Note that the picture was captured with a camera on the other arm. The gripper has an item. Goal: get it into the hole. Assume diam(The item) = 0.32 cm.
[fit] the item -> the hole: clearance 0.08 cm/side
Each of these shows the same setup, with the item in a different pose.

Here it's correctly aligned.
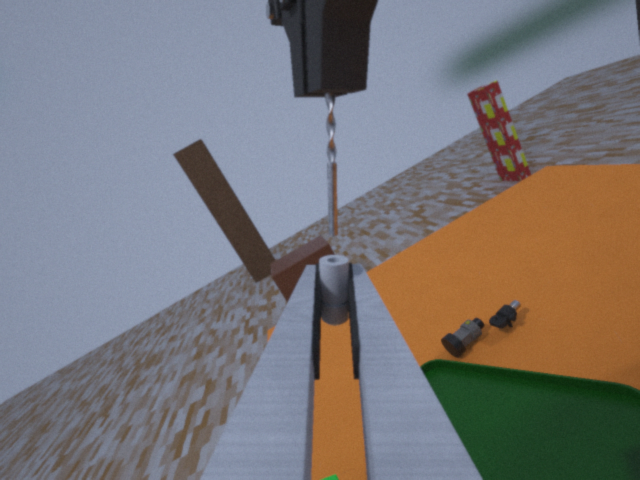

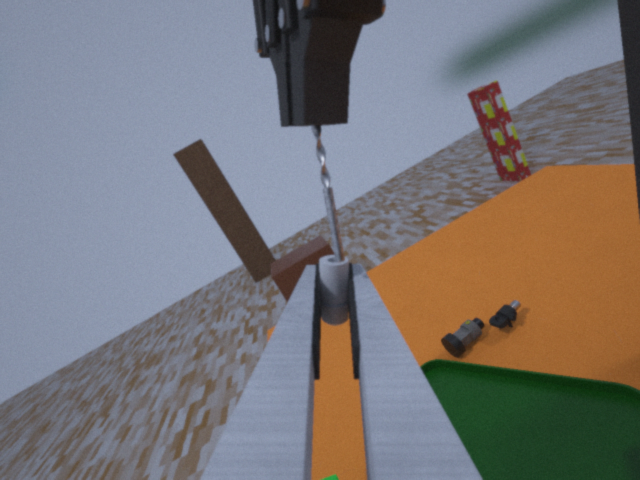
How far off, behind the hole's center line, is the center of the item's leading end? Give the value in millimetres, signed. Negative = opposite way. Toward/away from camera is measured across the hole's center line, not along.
-6.5
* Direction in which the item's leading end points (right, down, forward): [0.18, 0.98, 0.08]
